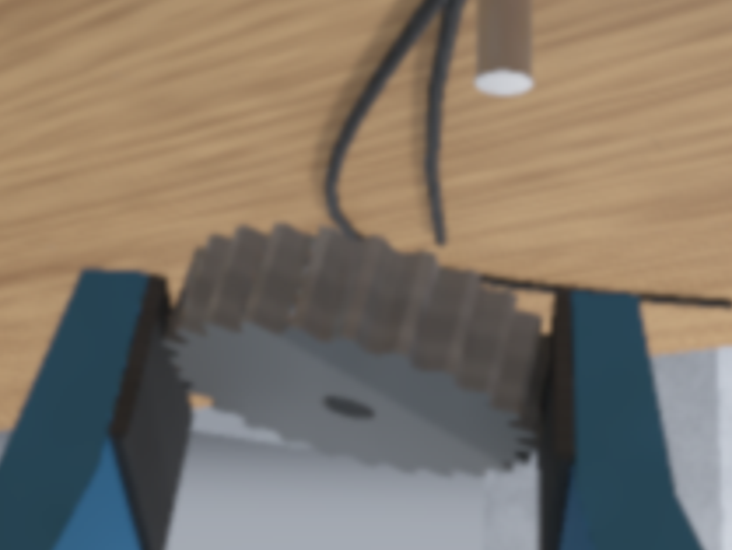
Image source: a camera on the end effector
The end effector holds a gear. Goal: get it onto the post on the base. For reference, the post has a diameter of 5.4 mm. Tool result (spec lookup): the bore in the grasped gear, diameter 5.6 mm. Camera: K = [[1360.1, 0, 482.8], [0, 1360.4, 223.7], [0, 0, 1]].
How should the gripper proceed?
Tilt the gear's tail end 12° to the right and 10° further from the camera, pivoting on its leading end. Move the gear 12 mm to the right and 13 mm nearer to the camera. Then guide it straight on.
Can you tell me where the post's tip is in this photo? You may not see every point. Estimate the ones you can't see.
[503, 83]
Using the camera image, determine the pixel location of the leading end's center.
[374, 315]
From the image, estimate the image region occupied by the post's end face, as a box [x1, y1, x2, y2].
[475, 72, 532, 94]
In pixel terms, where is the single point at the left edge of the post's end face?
[475, 82]
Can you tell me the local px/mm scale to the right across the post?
10.6
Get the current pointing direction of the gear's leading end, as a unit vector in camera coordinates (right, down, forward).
[0.23, -0.87, 0.44]
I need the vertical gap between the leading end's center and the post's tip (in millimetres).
20 mm
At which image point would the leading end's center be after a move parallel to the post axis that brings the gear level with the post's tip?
[382, 128]
